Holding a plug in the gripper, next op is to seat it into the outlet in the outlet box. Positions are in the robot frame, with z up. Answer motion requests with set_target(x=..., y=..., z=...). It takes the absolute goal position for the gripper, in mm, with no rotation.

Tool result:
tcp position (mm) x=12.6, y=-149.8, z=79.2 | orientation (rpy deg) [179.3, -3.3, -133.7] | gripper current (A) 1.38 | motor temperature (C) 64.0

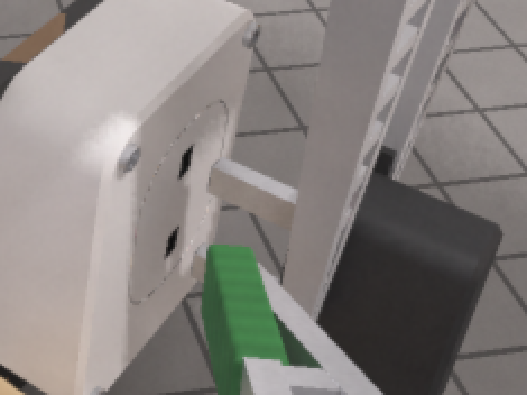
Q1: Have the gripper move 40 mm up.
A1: set_target(x=12.6, y=-149.8, z=119.2)
